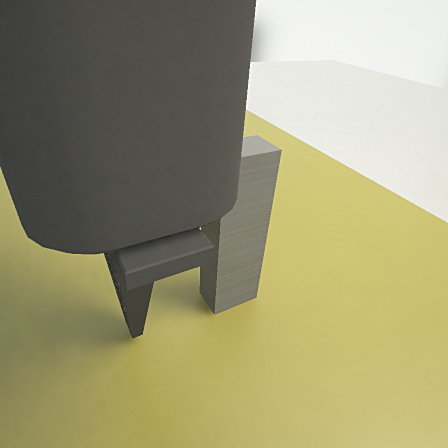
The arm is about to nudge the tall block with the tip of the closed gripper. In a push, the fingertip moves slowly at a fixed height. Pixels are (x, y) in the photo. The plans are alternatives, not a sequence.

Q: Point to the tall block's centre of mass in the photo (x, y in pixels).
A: (234, 232)

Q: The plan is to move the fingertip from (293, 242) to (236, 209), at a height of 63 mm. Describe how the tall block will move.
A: It starts to tip over.

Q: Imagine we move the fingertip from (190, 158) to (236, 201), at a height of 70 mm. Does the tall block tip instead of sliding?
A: Yes
